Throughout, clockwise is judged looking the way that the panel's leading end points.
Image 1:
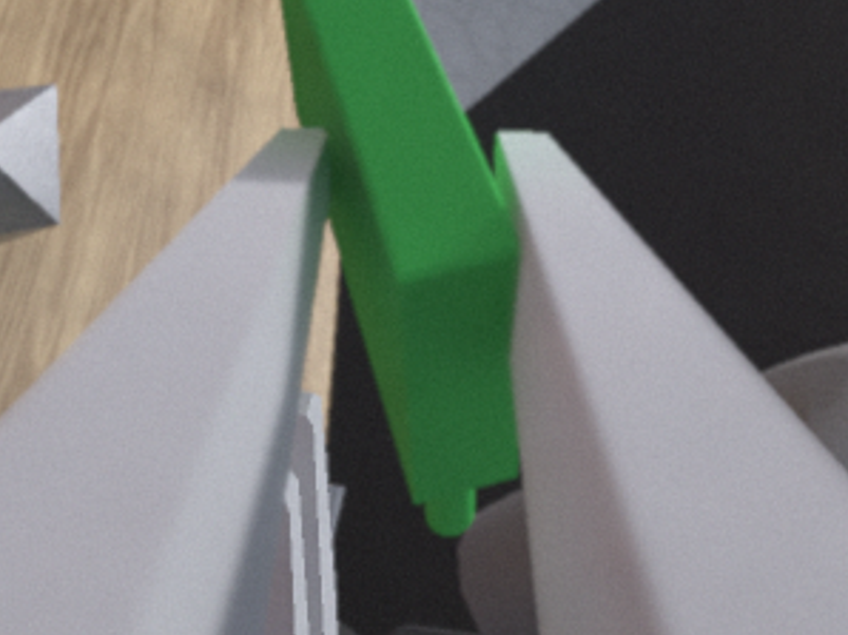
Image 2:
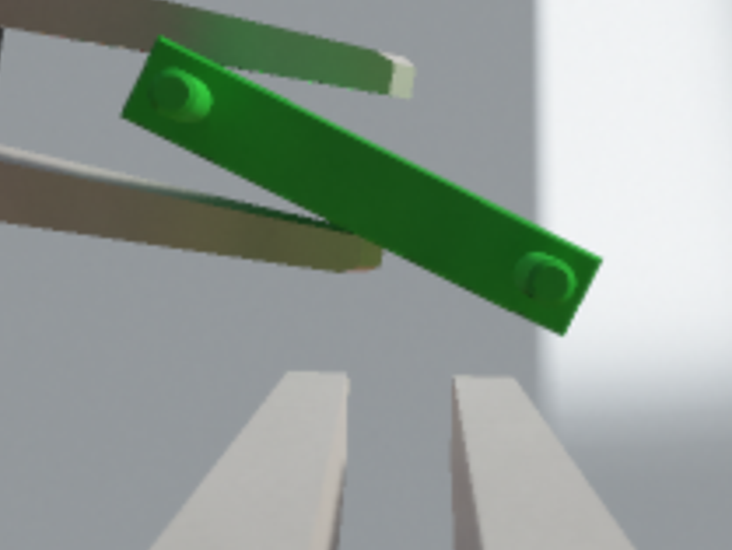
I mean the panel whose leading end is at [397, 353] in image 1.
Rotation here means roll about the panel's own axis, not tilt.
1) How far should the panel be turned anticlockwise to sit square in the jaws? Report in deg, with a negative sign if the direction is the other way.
-17
